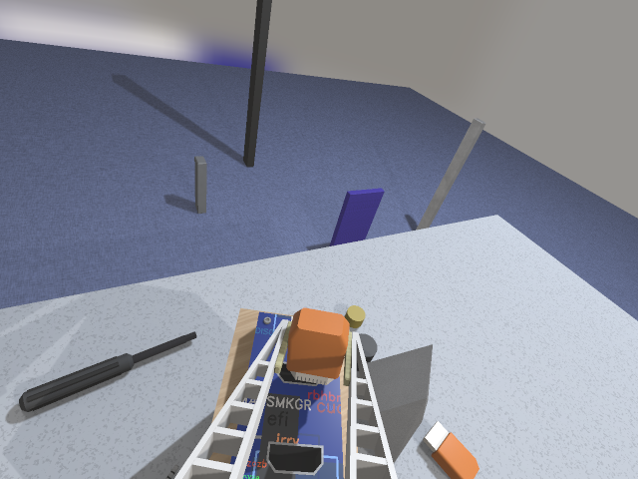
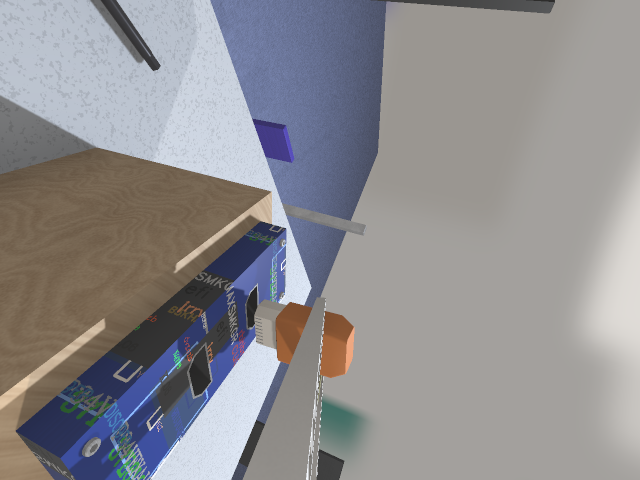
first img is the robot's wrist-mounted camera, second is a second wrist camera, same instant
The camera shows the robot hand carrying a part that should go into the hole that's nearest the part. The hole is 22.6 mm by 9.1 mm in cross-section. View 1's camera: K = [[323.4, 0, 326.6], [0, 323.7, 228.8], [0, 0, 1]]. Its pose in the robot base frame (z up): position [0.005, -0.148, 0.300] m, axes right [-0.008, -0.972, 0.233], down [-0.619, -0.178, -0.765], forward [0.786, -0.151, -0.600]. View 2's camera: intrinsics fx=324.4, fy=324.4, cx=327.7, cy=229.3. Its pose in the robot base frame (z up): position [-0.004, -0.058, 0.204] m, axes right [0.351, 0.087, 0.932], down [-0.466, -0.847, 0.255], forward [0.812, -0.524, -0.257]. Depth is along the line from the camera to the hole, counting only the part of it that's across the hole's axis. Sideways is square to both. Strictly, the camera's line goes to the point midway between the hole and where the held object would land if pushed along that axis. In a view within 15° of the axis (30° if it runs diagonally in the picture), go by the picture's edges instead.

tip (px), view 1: (312, 373)
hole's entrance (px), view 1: (300, 373)
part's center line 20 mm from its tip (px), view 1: (315, 352)
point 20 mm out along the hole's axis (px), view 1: (308, 353)
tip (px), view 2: (260, 323)
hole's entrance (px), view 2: (252, 309)
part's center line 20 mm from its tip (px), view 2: (298, 335)
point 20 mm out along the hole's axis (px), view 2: (290, 323)
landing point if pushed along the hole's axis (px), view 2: (250, 320)
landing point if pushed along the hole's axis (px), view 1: (310, 379)

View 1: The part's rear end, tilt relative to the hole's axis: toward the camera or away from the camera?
toward

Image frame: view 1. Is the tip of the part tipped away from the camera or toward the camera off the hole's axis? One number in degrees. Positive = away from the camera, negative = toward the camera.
3.2

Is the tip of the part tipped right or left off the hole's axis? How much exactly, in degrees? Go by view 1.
6.4 deg right

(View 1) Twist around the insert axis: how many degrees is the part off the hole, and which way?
7.7°, clockwise

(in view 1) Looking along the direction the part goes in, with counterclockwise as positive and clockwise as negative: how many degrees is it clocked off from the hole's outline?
-7.7°
